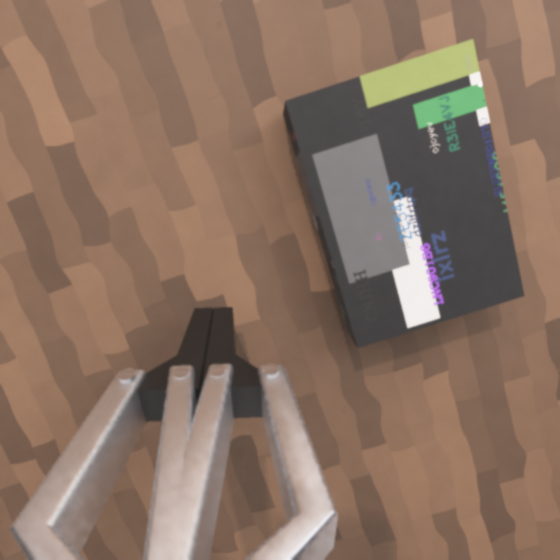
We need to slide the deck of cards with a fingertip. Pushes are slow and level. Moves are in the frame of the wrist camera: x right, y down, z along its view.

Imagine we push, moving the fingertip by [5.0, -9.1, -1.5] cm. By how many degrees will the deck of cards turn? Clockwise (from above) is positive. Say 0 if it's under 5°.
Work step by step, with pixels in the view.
The push goes from [215, 321] to [359, 53].
In the view, it goes mostly up.
The center of mass is at [402, 204].
The push's line passes left of the center of mass.
Pushing up, left of the center of mass, turns it clockwise.
Answer: 33
